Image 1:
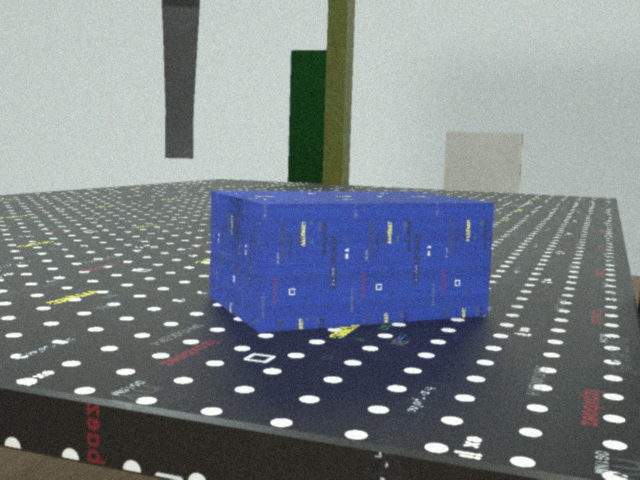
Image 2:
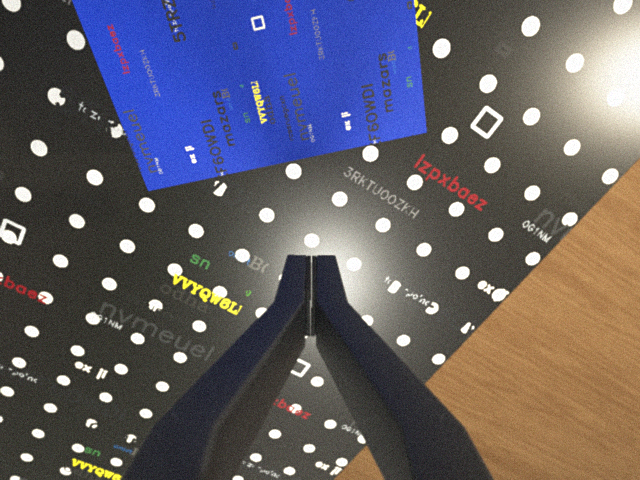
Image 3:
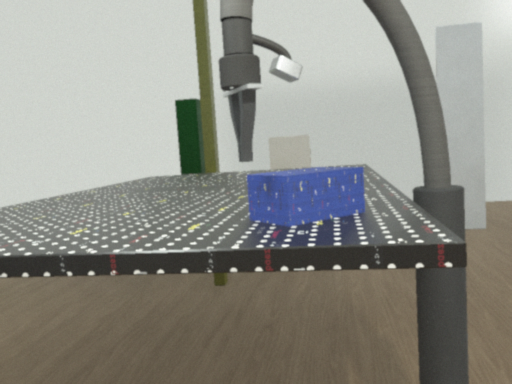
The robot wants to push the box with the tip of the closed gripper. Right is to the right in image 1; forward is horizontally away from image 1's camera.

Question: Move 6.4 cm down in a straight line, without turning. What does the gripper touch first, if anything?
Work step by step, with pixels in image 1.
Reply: Path of the gripper's tip: [179, 158] to [178, 264]
Height above the table: 9.7 cm to 3.3 cm
Nothing is in the way.
Answer: Nothing
